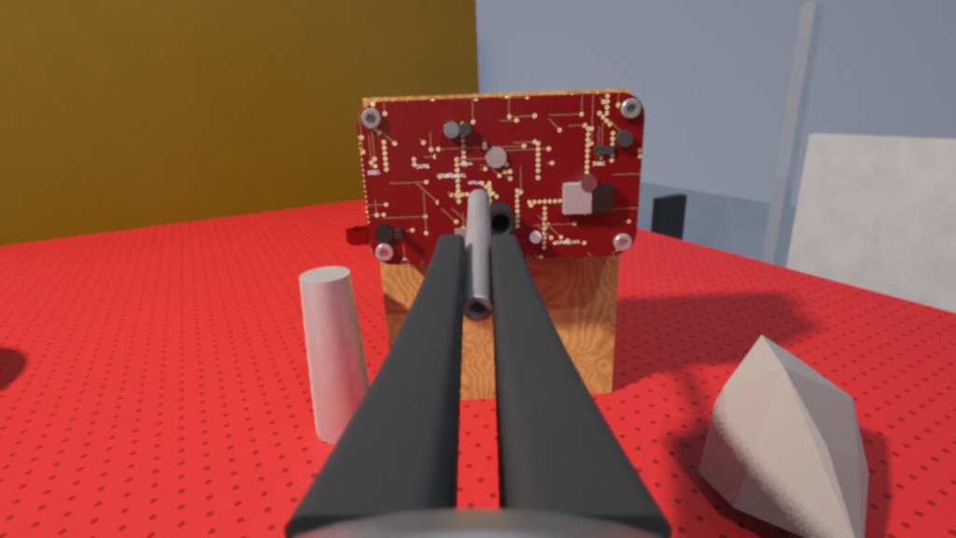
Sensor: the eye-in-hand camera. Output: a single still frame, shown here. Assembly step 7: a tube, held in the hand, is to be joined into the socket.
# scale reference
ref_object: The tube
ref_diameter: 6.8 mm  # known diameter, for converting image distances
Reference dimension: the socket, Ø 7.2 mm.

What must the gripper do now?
Swing the tube's back end 11° toward the top of the picture, pivoting on its leading end. Move the tube 8 mm to the right and 11 mm toward the bottom of the picture. Then guide it straight in.

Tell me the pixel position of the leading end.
[479, 199]

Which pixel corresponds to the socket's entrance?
[500, 224]

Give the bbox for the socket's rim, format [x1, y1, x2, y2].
[490, 214, 510, 234]

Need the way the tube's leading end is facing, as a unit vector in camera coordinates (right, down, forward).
[0.01, -0.50, 0.86]

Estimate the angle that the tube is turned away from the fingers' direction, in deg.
0

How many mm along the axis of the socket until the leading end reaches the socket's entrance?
Unclear from nearly end-on: roughly 0 to 15 mm. A look from the side would settle it.

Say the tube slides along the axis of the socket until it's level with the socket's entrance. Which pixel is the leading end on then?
[478, 194]

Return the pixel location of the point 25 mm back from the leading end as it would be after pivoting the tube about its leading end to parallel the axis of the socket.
[481, 216]
